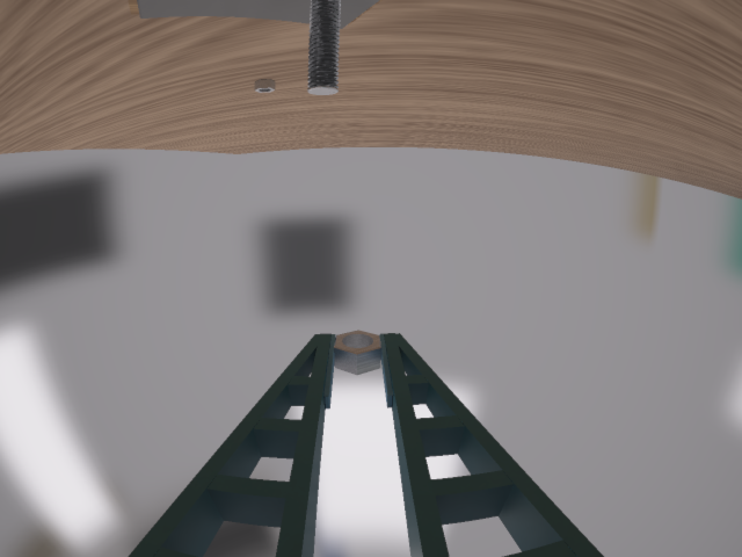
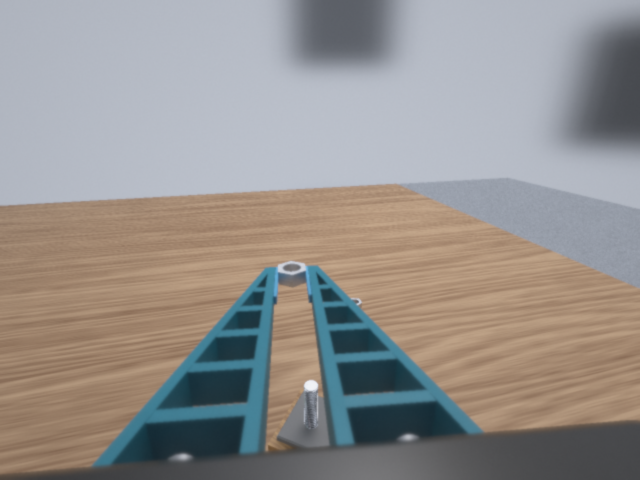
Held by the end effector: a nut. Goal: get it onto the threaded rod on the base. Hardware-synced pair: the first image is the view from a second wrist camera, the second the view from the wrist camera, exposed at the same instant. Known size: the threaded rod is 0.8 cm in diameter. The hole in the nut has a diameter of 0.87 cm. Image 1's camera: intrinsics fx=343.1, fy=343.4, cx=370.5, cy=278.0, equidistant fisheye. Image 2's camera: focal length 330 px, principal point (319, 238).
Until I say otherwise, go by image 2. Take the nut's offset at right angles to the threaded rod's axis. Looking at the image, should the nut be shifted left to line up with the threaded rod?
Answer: No

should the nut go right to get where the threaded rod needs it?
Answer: yes

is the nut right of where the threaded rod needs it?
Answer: no
